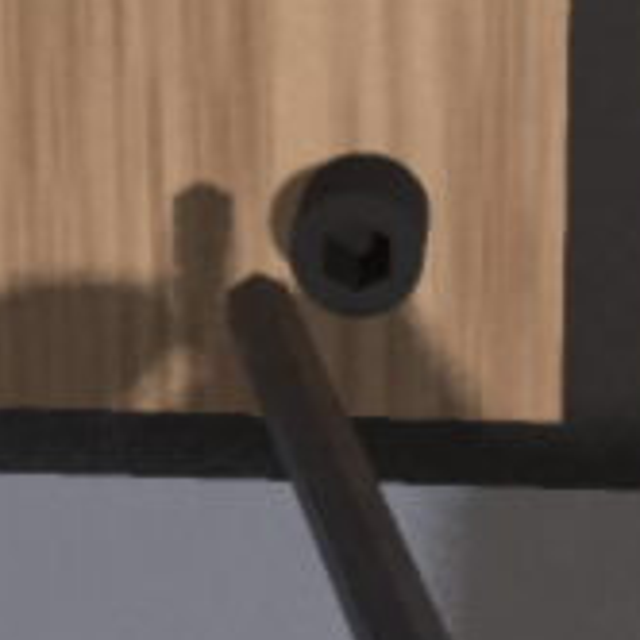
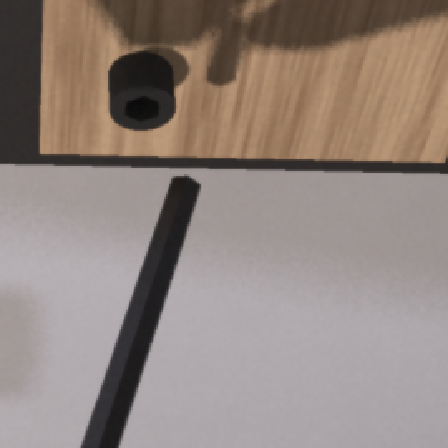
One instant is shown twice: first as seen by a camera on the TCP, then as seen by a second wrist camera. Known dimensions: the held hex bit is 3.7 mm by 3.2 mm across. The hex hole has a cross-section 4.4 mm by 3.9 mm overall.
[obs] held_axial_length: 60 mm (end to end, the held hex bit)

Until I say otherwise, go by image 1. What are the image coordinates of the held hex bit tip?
(255, 301)
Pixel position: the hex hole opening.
(356, 256)
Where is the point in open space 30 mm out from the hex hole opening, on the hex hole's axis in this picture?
(296, 566)
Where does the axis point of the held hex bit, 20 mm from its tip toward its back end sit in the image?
(341, 501)
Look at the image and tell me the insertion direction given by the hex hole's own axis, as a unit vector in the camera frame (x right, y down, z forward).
[0.03, -0.25, 0.97]
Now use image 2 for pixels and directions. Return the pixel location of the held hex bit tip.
(186, 184)
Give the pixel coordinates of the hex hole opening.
(142, 109)
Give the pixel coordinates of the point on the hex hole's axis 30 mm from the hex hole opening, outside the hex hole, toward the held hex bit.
(158, 343)
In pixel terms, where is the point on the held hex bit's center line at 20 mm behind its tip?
(136, 337)
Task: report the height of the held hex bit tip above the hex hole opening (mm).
9.1
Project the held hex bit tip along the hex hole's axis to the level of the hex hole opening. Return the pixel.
(180, 121)
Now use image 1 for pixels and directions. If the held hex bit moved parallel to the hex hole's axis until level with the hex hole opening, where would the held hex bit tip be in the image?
(276, 222)
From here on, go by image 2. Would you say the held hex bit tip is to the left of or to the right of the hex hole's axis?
Right
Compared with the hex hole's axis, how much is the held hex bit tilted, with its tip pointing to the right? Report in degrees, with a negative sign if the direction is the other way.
18
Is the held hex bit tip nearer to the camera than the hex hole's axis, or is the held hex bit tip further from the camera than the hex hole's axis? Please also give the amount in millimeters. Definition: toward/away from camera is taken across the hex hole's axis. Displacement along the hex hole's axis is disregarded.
2.5 mm further
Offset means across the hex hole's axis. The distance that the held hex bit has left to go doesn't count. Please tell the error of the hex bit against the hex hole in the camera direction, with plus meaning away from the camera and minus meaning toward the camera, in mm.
+2.5 mm
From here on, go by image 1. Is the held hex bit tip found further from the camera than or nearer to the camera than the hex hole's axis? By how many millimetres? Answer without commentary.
0.9 mm nearer
